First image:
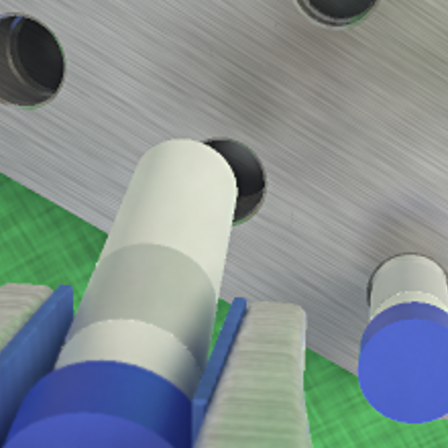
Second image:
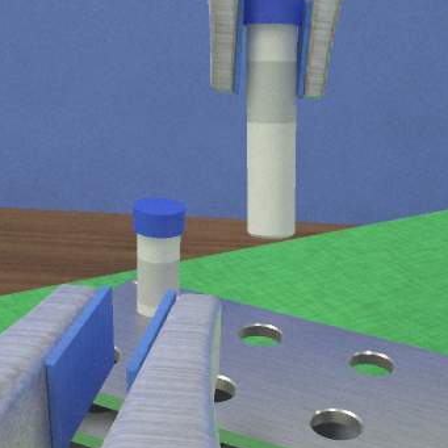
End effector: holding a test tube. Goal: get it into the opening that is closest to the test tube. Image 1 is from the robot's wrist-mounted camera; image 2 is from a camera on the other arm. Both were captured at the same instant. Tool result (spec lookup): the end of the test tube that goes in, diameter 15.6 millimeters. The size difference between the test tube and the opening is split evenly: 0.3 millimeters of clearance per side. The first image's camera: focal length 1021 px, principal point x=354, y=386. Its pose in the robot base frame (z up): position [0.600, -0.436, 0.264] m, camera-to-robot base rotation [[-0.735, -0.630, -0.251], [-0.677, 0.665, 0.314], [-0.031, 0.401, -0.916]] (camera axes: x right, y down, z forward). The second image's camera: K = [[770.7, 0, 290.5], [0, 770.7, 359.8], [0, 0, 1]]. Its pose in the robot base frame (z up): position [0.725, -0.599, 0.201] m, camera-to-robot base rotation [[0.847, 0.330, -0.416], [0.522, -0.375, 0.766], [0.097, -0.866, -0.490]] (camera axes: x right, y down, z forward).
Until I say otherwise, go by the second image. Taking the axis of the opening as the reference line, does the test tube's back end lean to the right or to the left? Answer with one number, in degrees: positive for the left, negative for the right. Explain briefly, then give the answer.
Leading end at x=271, y=234
50 mm back along its center line: x=271, y=74
If it were straight, that would be at x=285, y=77
The difference has a component of 14.2 px to the left
At about 3.27 px/mm, that's 14.2 / 3.27 = 4.3 mm
Its back end leans asin(4.3 / 50) = 5° that way, so its leading end points to the right
So: 5
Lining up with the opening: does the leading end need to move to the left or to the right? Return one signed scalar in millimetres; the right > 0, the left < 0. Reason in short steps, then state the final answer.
Leading end at x=271, y=234, opening at x=261, y=334
Gap along the axis ≈ 42.4 mm
Pushed straight in, it lands at x=261, y=345
Its miss has a component of 1.4 px to the right
Scale that way ≈ 2.74 px/mm
Offset = 1.4 / 2.74 = 0.5 mm
So: -0.5
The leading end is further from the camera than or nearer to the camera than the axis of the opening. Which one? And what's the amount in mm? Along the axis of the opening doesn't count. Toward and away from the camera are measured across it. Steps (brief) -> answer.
The second image: leading end at x=271, y=234, opening at x=261, y=334
The first image: leading end at x=186, y=186, opening at x=222, y=182
Let g be the gap along the axis, d the offset away from the second image's camera, and s the offset to the right in the second image
s ≈ 0.5 mm
In the second image it looks 33.4 mm out along the axis: 0.89 g + 0.46 d = 33.4
In the first image it looks 3.6 mm out along the axis: 0.26 g + 0.88 d + 0.4 s = 3.6
Solving: g = 41.9 mm, d = -8.5 mm
So: nearer, 8.5 mm
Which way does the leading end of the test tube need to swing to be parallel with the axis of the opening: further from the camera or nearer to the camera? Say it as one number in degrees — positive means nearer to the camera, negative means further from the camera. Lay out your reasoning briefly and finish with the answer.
If it were straight, the test tube would be seen about 70° from end-on
It's seen about 79° from end-on
Its back end leans 79 - 70 = 9° further from the camera, so its leading end points nearer to the camera
So: -9
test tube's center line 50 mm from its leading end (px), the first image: x=134, y=363
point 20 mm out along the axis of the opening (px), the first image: x=205, y=207
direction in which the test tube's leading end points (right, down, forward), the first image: [-0.02, -0.56, 0.83]
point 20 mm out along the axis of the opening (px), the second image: x=265, y=284
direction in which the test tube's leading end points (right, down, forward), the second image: [-0.01, 0.94, 0.34]
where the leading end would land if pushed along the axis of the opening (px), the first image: x=226, y=136
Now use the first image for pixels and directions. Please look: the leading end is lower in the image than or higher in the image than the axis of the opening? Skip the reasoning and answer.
higher
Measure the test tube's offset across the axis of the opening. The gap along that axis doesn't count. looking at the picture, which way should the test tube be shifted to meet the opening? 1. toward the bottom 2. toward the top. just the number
1
